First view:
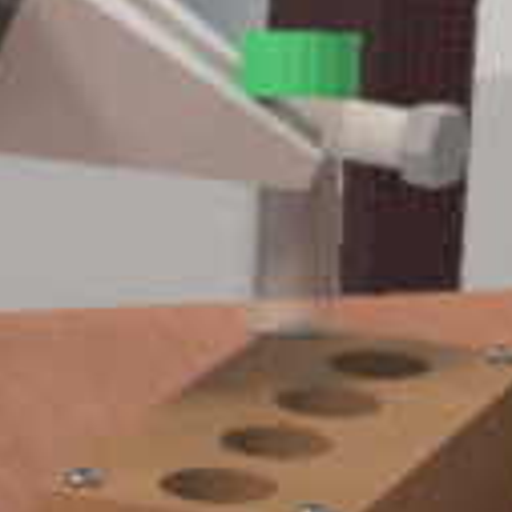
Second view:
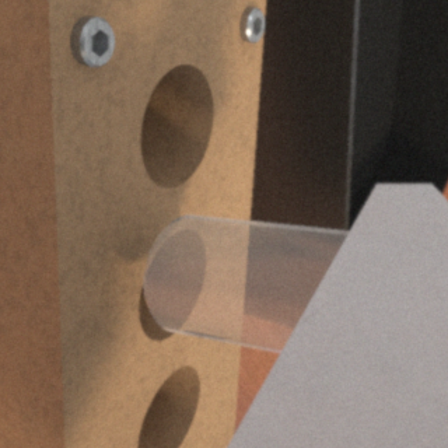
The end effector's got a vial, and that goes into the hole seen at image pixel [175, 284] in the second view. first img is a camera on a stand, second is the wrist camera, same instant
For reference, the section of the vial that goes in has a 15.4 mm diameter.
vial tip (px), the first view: [288, 335]
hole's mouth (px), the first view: [328, 401]
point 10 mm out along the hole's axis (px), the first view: [331, 342]
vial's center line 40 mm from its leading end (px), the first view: [298, 91]
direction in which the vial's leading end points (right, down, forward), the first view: [-0.04, 1.00, 0.09]
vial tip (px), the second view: [180, 272]
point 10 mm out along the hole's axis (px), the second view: [232, 302]
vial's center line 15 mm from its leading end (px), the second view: [278, 287]
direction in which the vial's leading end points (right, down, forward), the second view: [-0.91, -0.08, 0.41]
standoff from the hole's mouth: 7.6 mm
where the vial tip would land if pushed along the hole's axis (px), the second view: [132, 258]
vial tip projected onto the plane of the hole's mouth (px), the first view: [286, 380]
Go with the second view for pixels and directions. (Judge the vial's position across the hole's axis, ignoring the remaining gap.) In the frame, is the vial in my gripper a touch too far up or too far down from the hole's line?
up
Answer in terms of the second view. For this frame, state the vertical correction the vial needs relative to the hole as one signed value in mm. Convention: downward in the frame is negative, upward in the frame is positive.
-1.9 mm
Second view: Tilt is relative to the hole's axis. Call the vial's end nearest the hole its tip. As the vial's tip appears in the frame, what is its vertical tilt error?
Tip tilted down
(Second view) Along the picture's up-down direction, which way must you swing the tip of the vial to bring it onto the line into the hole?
Upward
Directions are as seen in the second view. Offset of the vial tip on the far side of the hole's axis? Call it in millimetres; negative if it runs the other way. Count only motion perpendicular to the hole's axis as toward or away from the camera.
-13.4
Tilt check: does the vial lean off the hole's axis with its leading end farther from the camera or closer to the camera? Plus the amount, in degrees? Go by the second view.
farther, 9°
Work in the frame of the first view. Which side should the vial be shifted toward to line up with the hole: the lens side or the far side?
the lens side
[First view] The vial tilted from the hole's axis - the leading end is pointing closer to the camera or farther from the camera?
closer
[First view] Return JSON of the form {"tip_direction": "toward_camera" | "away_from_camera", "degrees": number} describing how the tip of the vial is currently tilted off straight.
{"tip_direction": "toward_camera", "degrees": 11}
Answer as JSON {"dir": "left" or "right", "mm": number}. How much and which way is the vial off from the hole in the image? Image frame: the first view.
{"dir": "left", "mm": 7.0}
